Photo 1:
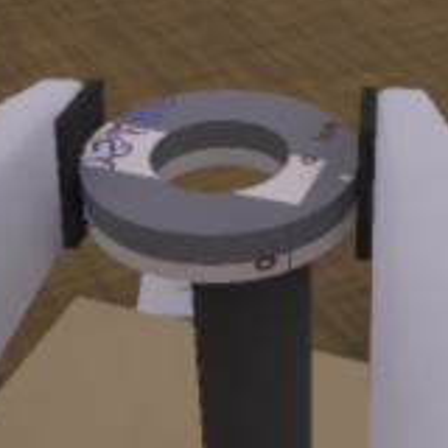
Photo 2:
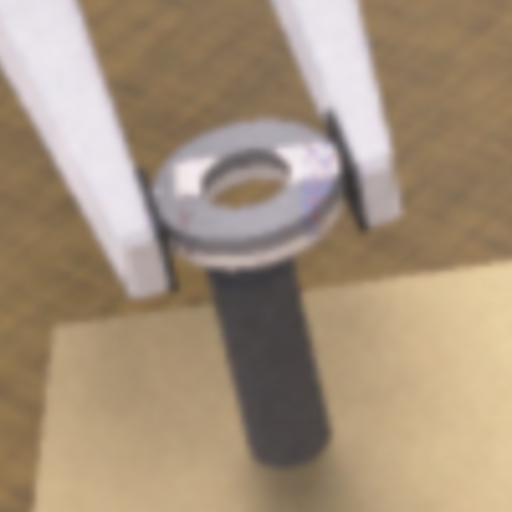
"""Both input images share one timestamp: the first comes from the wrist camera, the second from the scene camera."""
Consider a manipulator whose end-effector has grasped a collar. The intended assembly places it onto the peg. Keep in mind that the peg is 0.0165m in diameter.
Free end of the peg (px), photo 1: (250, 250)
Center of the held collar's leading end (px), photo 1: (222, 201)
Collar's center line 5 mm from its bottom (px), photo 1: (220, 167)
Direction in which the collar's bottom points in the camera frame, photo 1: [0.02, 0.86, 0.51]
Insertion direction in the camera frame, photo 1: [0.02, 0.86, 0.51]
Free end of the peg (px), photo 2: (249, 262)
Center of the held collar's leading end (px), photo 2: (252, 208)
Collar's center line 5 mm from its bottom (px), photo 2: (247, 186)
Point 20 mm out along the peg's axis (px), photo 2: (229, 177)
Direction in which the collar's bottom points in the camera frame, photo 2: [0.14, 0.85, 0.50]
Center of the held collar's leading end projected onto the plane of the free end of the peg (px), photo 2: (261, 248)
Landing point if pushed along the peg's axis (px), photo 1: (225, 262)
